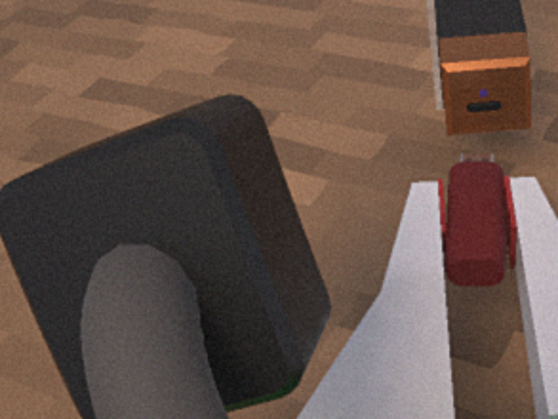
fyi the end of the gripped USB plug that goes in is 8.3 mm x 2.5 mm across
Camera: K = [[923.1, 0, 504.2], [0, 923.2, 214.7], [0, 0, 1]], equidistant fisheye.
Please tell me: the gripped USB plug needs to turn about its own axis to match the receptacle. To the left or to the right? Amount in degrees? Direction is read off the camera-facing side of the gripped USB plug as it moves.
3° left

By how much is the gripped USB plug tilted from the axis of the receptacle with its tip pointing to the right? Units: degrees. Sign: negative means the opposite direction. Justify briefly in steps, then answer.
Tip at (476, 157)
30 mm back along its center line: (476, 238)
If it were straight, that would be at (487, 245)
The difference has a component of 10.1 px to the left
At about 4.74 px/mm, that's 10.1 / 4.74 = 2.1 mm
Its tail end leans asin(2.1 / 30) = 4° that way, so its tip points to the right
=> 4

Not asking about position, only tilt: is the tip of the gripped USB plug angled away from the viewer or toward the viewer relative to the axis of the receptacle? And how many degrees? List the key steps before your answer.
If it were straight, the gripped USB plug would be seen about 39° from end-on
It's seen about 35° from end-on
Its tail end leans 39 - 35 = 4° toward the viewer, so its tip points away from the viewer
=> 4° away

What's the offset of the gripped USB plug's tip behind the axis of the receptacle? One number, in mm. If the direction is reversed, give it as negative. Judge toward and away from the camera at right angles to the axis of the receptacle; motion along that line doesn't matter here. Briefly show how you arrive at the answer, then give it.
Tip at (476, 157), receptacle at (484, 106)
Gap along the axis ≈ 16.9 mm
Pushed straight in, it lands at (471, 115)
Its miss has a component of 6.9 px away from the viewer
Scale that way ≈ 3.24 px/mm
Offset = 6.9 / 3.24 = 2.1 mm
=> 2.1

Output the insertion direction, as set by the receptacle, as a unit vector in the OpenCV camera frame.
[-0.10, -0.67, 0.74]

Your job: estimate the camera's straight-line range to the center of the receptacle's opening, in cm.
23.0 cm
